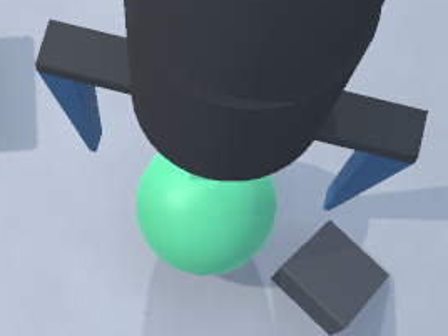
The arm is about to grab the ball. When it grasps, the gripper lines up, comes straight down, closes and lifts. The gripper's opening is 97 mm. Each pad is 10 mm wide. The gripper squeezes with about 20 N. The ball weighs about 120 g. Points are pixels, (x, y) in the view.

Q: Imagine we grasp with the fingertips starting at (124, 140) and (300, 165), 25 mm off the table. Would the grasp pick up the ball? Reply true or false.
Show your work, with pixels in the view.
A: Way in: clear.
The fingers overlap it by 34 mm from their tips.
They meet a corner or a slope.
That's too steep for friction to hold.
Answer: false
